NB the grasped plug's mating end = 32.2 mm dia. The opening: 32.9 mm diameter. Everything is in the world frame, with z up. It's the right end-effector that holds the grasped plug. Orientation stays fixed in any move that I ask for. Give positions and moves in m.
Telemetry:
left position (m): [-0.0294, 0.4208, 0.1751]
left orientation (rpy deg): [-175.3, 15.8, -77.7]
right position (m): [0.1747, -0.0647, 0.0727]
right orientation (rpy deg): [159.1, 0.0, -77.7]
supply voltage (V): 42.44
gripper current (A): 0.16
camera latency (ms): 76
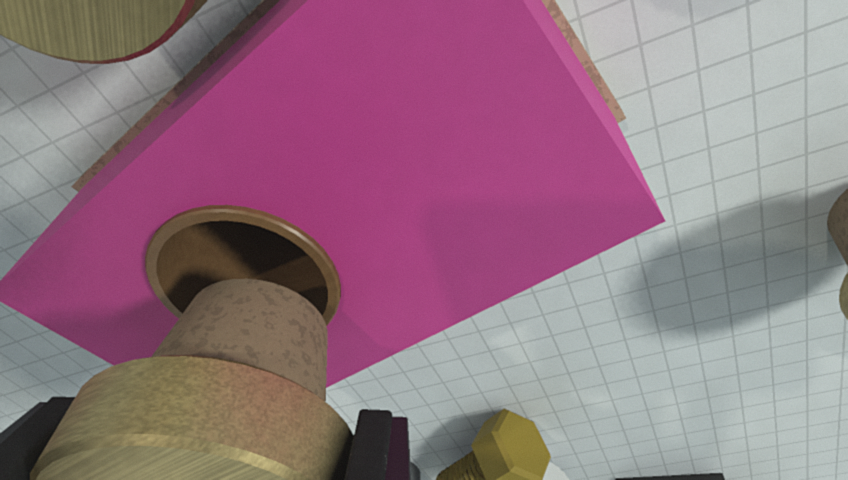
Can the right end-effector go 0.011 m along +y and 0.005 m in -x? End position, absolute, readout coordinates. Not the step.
[0.1697, -0.0537, 0.0727]
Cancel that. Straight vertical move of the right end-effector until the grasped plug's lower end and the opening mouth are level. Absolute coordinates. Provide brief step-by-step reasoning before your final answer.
Now at [0.1747, -0.0647, 0.0727]
Move by [0.0000, 0.0000, -0.0041]
x: 0.1747 + 0.0000 = 0.1747
y: -0.0647 + 0.0000 = -0.0647
z: 0.0727 - 0.0041 = 0.0686
Answer: [0.1747, -0.0647, 0.0686]
